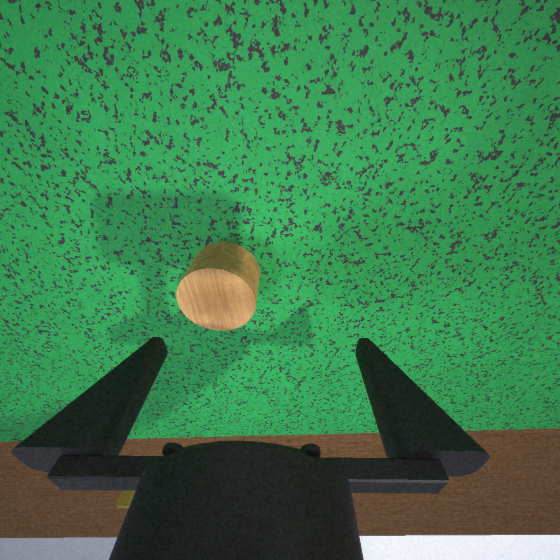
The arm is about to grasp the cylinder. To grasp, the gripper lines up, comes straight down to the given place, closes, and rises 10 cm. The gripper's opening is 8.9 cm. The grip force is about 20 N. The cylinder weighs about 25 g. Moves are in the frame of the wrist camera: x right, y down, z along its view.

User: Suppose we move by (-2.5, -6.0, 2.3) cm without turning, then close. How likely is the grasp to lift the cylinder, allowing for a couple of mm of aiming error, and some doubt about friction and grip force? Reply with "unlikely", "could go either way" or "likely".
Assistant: unlikely
